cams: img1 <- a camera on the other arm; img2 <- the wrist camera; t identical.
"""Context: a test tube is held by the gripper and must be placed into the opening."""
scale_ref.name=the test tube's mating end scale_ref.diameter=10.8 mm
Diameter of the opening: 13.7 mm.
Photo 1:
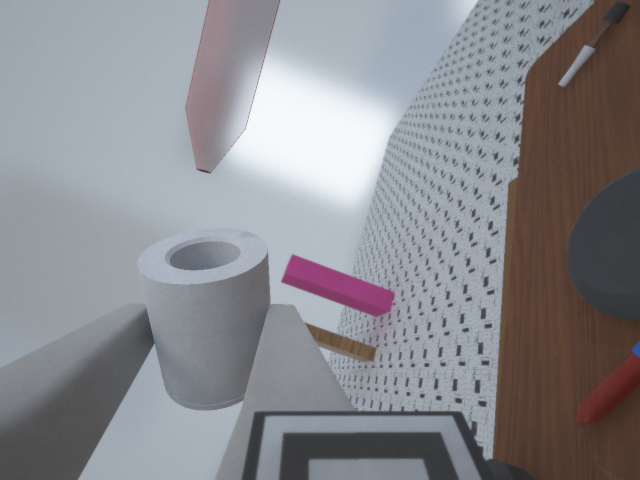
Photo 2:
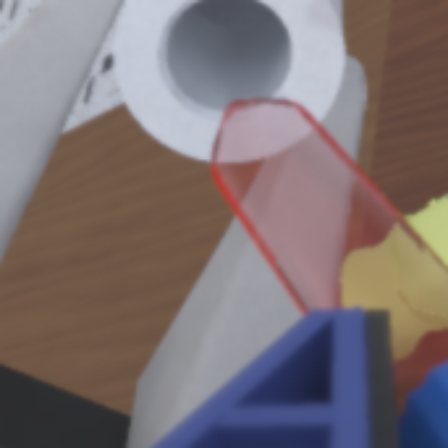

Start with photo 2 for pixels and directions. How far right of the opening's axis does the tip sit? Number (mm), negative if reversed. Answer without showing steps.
1.5

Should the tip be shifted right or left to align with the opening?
Left

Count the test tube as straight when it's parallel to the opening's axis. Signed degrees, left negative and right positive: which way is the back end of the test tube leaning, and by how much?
+19.5°

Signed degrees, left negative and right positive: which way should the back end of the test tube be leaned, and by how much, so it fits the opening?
-19.5°

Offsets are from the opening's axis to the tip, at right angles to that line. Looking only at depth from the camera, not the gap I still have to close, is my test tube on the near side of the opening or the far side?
It's on the near side.
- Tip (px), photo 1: (203,171)
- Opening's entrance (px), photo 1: (205,251)
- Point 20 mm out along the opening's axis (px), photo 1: (192,151)
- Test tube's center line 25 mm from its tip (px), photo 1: (238,28)
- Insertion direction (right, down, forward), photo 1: [-0.01, 0.92, 0.39]
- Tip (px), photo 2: (236,112)
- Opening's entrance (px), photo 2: (229,56)
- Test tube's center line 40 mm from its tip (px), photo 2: (397,322)
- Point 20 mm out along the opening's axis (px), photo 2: (217,133)
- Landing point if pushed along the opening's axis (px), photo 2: (243,52)
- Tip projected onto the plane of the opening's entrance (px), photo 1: (213,249)

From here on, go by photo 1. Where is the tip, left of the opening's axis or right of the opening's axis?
Right

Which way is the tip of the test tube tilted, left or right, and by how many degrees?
Left, 19.5 degrees

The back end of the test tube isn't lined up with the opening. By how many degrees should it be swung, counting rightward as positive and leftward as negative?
-19.5°
